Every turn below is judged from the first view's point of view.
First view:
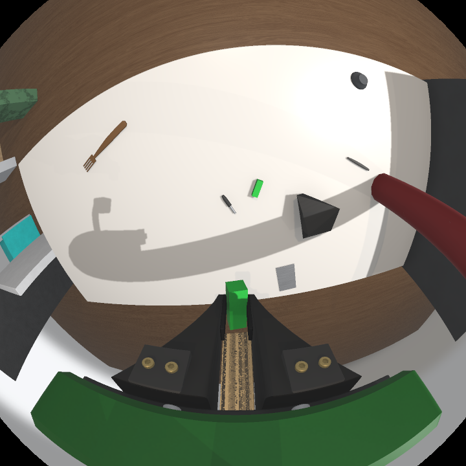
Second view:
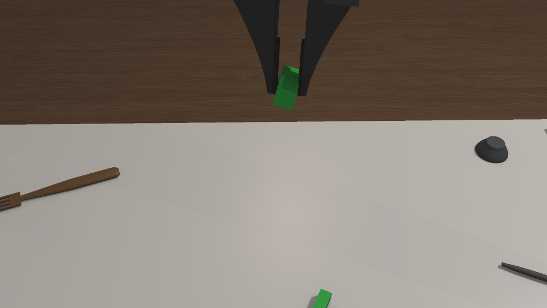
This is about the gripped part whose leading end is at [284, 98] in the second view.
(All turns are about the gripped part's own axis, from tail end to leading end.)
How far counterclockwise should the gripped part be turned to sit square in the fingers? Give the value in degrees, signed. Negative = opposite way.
-13
